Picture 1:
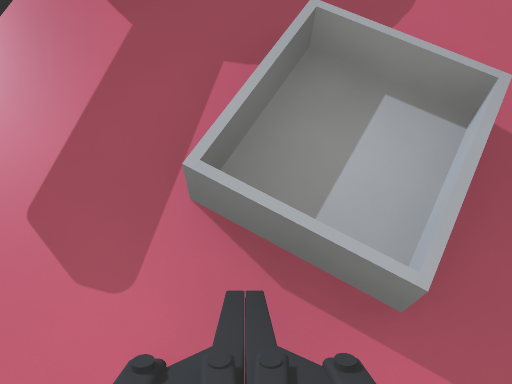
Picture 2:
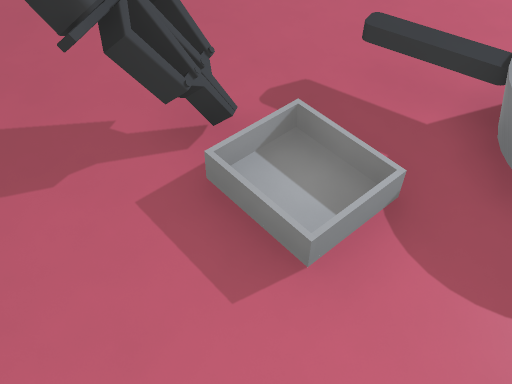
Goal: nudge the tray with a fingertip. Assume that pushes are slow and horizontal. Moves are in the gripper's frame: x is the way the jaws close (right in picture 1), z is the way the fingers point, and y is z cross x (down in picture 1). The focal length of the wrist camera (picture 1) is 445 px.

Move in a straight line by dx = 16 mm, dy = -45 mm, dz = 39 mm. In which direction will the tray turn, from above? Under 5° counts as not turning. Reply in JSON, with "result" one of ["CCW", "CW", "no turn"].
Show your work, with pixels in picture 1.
The push goes from (244, 322) to (290, 151).
In picture 1, it goes mostly up.
The center of mass is at (349, 142). Projected to the push's height, it's at (351, 138).
The push's line passes left of the center of mass.
Pushing up, left of the center of mass, turns it clockwise.
Answer: {"result": "CW"}
